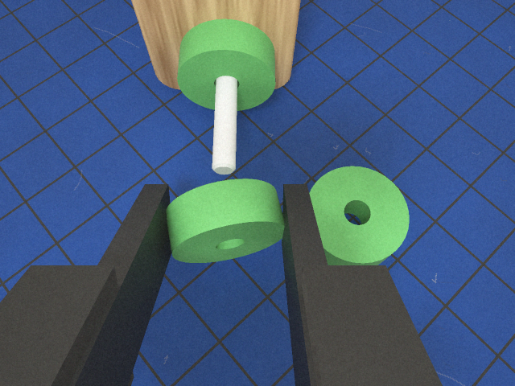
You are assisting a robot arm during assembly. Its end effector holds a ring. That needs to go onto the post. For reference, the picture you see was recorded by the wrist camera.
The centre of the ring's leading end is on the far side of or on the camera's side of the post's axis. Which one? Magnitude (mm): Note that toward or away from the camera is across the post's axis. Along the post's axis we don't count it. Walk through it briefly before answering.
Leading end at [222, 204], post at [223, 170]
Gap along the axis ≈ 13.5 mm
Pushed straight on, it lands at [223, 169]
Its miss has a component of 1.6 px towards the camera
Scale that way ≈ 1.22 px/mm
Offset = 1.6 / 1.22 = 1.3 mm
So: 1.3 mm to the camera's side
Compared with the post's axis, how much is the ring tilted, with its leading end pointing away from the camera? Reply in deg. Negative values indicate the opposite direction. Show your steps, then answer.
If it were straight, the ring would be seen about 69° from end-on
It's seen about 68° from end-on
Its back end leans 69 - 68 = 1° towards the camera, so its leading end points away from the camera
So: 1
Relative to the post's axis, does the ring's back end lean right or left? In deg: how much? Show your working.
Leading end at [222, 204]
10 mm back along its center line: [227, 231]
If it were straight, that would be at [221, 232]
The difference has a component of 6.8 px right
At about 3.01 px/mm, that's 6.8 / 3.01 = 2.3 mm
Its back end leans asin(2.3 / 10) = 13° that way, so its leading end points left
So: 13° right
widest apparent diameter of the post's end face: 18 px
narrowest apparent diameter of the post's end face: 8 px
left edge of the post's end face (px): [214, 170]
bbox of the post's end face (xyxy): [214, 166, 232, 174]
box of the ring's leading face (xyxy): [165, 178, 275, 225]
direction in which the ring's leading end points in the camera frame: [-0.23, -0.90, 0.38]
